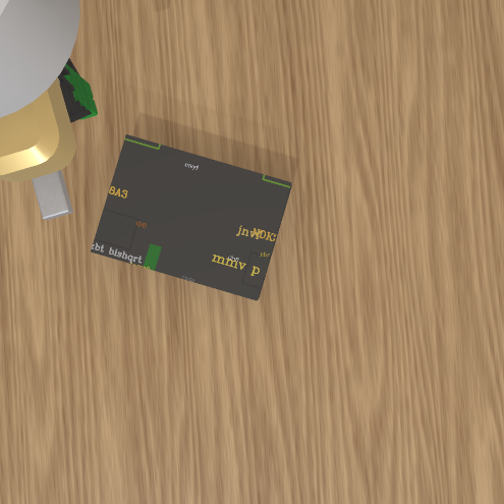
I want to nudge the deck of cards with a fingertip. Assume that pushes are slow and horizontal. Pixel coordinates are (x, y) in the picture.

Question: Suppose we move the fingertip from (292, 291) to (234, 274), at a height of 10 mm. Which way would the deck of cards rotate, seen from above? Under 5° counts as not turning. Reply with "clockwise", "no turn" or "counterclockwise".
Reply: clockwise
